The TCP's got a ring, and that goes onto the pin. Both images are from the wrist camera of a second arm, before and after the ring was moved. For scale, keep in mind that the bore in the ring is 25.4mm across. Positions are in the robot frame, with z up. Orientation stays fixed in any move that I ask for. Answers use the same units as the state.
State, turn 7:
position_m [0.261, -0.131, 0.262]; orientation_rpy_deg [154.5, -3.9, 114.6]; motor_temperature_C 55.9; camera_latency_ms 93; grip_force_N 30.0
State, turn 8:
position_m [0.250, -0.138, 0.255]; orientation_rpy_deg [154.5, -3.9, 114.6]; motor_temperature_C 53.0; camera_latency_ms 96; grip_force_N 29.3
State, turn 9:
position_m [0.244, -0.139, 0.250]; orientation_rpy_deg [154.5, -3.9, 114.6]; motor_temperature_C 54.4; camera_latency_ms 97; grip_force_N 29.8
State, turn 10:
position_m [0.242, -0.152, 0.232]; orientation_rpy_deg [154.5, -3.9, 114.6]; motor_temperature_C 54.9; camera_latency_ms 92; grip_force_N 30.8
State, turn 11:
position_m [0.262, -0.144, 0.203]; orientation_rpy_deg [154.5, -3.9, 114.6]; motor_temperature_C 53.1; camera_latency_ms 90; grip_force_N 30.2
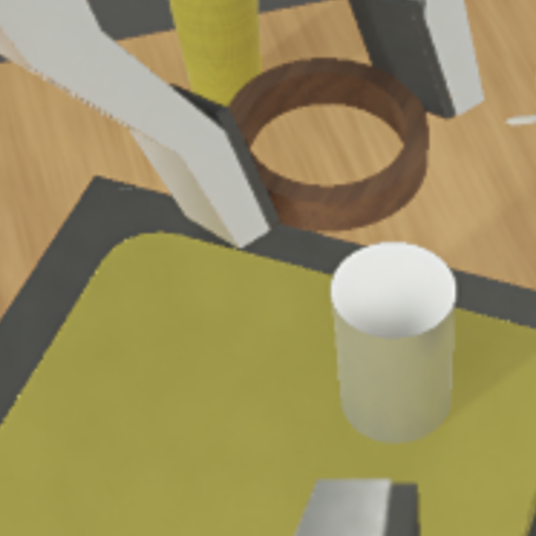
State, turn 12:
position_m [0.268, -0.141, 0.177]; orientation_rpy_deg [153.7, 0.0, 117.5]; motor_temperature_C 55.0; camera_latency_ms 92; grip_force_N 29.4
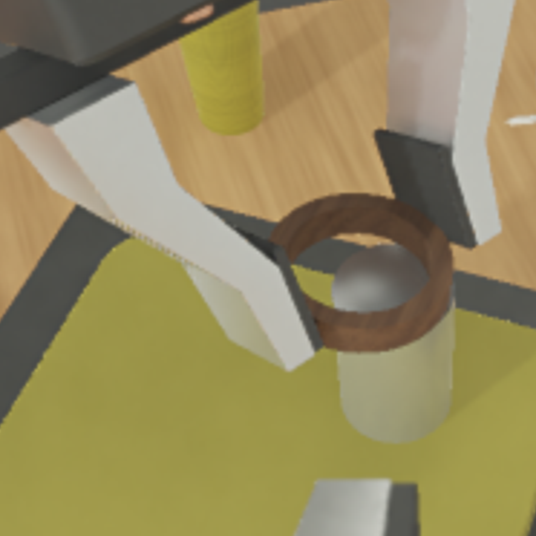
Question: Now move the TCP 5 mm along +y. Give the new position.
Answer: [0.268, -0.136, 0.177]
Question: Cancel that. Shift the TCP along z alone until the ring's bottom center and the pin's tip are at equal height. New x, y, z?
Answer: [0.268, -0.141, 0.173]
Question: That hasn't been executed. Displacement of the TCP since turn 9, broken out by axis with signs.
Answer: [0.024, -0.002, -0.073]
